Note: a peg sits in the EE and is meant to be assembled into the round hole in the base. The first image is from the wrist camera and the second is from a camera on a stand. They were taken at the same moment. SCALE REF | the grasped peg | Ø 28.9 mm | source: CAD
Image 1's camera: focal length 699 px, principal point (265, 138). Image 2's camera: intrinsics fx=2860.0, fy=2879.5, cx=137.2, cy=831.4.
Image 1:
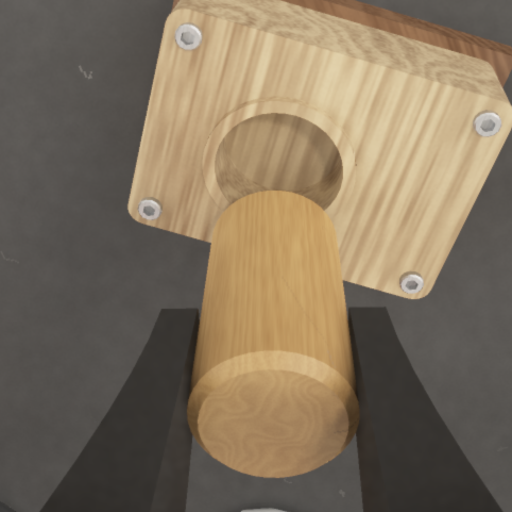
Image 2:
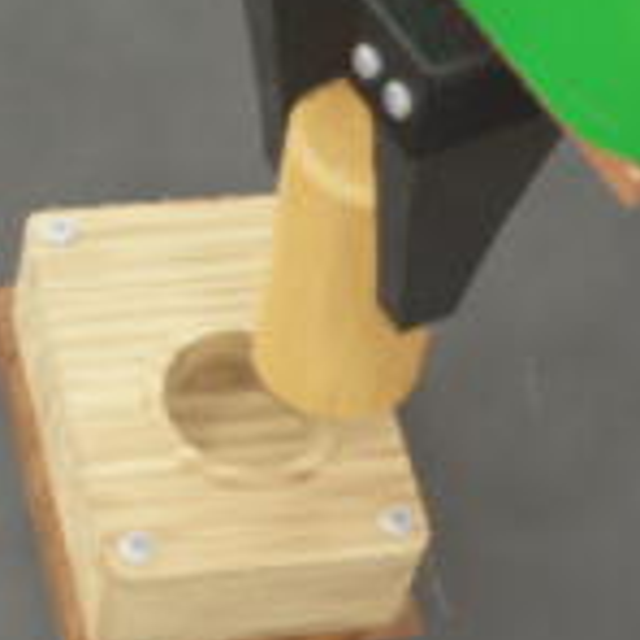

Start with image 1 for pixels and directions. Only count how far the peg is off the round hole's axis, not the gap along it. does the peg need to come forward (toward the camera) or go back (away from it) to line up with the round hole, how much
forward, 16.5 mm
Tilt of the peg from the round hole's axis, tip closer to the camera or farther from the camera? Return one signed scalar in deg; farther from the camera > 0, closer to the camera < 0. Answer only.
2
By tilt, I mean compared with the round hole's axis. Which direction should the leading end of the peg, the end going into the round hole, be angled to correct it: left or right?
right
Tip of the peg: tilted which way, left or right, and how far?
5° to the left
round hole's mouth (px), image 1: (278, 171)
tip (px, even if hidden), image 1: (274, 239)
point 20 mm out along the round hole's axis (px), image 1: (269, 221)
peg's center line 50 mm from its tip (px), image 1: (273, 409)
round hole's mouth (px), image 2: (245, 398)
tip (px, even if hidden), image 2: (333, 361)
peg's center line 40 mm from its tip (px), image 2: (369, 193)
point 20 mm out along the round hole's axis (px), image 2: (267, 325)
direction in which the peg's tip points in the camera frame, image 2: [-0.08, 0.53, 0.84]
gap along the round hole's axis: 3.1 mm
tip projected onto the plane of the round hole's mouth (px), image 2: (330, 372)
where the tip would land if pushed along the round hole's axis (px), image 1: (275, 231)
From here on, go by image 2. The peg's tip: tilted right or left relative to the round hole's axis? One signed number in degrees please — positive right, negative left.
4
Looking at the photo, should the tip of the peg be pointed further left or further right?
It should be pointed further left.
